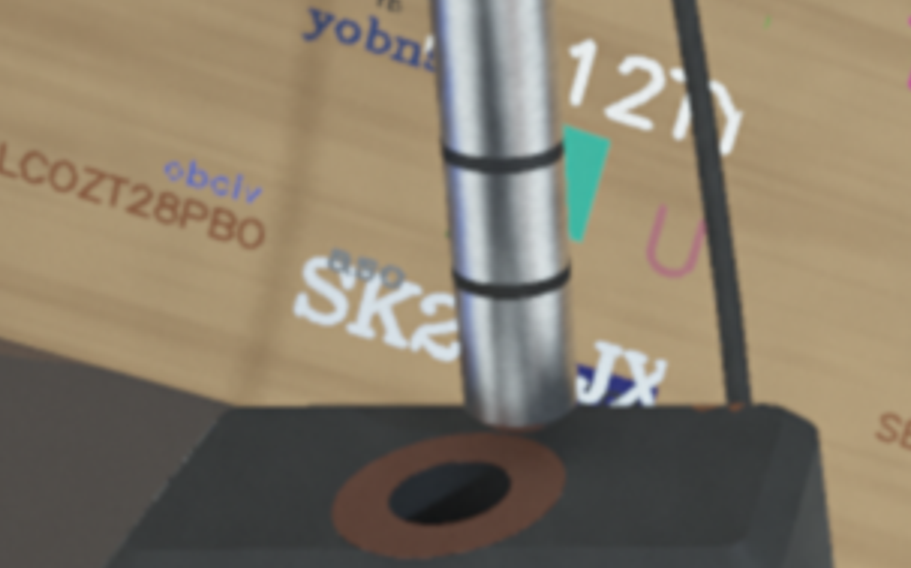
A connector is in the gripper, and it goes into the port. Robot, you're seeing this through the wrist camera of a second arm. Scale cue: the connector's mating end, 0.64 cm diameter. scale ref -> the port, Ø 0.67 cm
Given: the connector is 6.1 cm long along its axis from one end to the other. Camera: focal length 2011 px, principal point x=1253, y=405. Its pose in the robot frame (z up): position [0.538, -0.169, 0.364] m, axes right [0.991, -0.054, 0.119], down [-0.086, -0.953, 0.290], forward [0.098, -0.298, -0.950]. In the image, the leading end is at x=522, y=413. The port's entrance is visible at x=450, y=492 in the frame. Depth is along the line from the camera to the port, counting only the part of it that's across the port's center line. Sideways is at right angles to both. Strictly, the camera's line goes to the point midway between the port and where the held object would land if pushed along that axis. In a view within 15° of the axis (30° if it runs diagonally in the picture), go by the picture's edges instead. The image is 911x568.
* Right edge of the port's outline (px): x=511, y=480
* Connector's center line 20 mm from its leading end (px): x=498, y=91
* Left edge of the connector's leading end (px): x=482, y=417
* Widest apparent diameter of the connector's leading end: 80 px
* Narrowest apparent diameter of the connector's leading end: 37 px
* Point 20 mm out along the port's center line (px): x=376, y=174
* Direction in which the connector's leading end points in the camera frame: [-0.11, 0.87, 0.48]
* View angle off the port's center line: 58 degrees
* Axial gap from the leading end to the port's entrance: 2 mm
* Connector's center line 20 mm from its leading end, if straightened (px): x=456, y=96
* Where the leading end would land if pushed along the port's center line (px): x=528, y=446
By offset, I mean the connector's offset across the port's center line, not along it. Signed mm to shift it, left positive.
5 mm
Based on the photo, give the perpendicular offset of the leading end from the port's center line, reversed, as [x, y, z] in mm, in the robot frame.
[-3.6, -1.0, 4.4]
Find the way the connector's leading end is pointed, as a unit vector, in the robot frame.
[-0.14, -0.97, -0.21]
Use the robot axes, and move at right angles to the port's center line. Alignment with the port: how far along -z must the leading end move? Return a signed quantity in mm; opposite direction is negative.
-4
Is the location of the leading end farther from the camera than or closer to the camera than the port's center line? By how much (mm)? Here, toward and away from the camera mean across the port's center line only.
Farther, 3 mm
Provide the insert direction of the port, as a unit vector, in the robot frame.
[-0.04, -0.97, -0.25]
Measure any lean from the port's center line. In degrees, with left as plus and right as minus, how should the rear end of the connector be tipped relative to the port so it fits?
+6°
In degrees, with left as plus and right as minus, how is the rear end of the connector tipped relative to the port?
-6°
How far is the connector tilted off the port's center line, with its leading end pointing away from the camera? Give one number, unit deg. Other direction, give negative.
0
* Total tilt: 6 degrees
